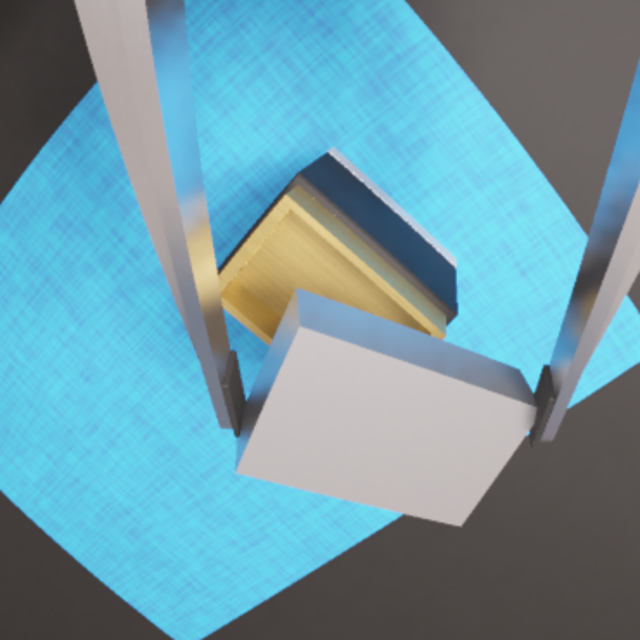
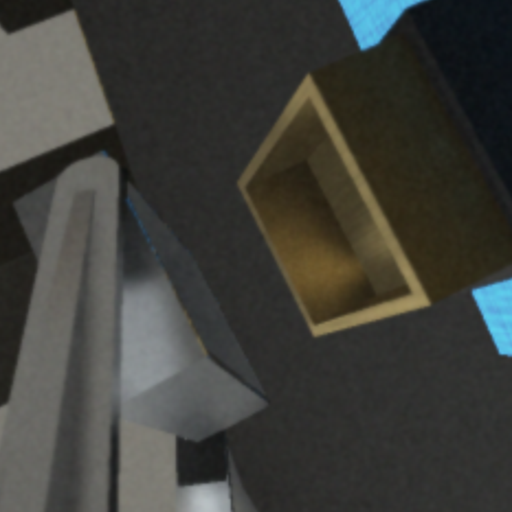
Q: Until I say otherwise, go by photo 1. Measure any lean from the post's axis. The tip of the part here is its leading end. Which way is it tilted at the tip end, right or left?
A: left
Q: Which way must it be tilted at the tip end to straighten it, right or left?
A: right
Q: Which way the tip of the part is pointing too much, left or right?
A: It points too much to the left.
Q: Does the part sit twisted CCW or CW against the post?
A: It sits twisted 16° CCW.
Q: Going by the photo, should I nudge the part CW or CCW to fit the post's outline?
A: Nudge it 16° CW.
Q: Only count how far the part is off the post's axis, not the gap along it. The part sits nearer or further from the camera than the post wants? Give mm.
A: Further, 8 mm.
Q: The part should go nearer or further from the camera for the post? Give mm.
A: Nearer, 8 mm.
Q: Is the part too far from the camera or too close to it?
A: Too far from the camera, by 8 mm.
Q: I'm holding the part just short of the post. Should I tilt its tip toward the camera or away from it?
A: Away from the camera.
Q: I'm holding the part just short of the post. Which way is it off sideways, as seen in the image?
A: Right.
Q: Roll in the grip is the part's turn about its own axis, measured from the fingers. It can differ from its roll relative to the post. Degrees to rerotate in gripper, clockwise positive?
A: -24°
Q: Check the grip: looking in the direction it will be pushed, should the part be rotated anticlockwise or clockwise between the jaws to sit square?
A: It should be rotated anticlockwise between the jaws.
